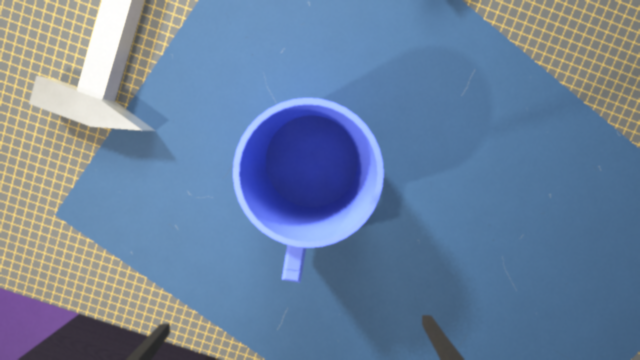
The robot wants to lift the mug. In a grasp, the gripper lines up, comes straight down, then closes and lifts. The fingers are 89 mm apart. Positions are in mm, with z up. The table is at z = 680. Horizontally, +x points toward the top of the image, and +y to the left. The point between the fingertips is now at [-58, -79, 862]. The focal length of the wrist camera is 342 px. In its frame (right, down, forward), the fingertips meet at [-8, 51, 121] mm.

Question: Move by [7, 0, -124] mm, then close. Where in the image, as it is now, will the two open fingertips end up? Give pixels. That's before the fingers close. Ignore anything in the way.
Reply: [245, 221] and [370, 217]

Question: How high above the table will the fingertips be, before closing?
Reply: 58 mm

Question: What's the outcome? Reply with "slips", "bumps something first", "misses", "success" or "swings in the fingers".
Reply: success

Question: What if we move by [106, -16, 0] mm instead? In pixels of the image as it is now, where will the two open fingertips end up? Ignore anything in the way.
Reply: [202, 10] and [485, 1]

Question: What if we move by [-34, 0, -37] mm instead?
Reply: [207, 352] and [395, 346]

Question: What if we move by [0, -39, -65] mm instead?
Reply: [293, 260] and [457, 255]

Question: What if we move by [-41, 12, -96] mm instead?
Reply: [218, 304] and [356, 300]

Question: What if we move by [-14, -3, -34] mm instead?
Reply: [210, 315] and [404, 309]
